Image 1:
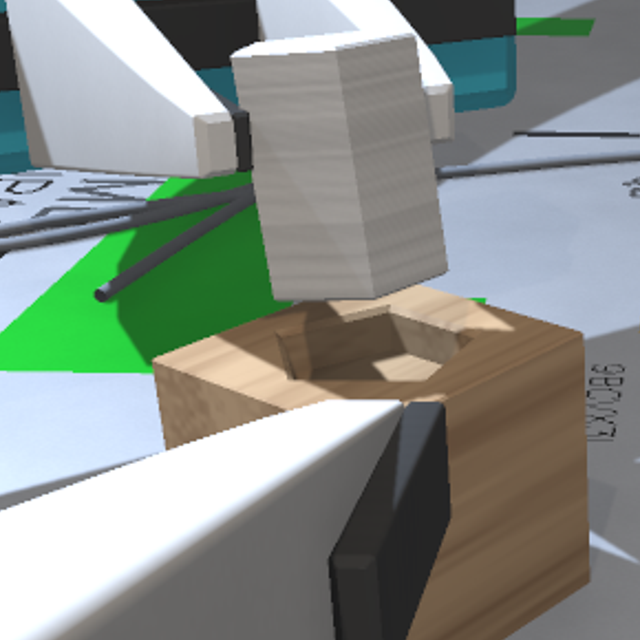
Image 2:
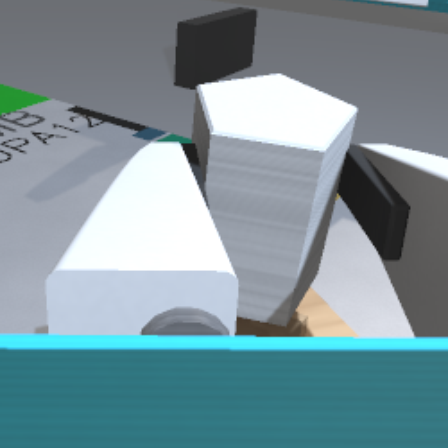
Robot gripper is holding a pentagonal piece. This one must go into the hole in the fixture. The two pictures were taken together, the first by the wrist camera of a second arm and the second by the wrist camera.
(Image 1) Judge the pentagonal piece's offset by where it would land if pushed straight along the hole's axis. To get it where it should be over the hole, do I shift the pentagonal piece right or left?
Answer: right
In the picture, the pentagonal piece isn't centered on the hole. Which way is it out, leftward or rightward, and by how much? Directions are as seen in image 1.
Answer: Leftward, 1 mm
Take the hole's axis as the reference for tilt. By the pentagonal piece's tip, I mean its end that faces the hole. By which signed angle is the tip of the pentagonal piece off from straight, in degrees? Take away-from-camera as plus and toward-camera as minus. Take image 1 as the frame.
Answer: -8°
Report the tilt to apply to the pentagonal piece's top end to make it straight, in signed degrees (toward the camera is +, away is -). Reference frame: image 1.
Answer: +8°
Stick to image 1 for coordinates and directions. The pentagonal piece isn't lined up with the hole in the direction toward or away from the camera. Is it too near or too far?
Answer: Too near
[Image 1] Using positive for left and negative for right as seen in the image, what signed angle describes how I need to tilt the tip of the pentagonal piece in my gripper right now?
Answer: 4°
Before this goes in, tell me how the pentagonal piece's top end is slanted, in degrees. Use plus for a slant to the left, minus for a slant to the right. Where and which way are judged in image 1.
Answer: +4°
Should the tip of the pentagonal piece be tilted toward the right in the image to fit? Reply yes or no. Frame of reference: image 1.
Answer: no
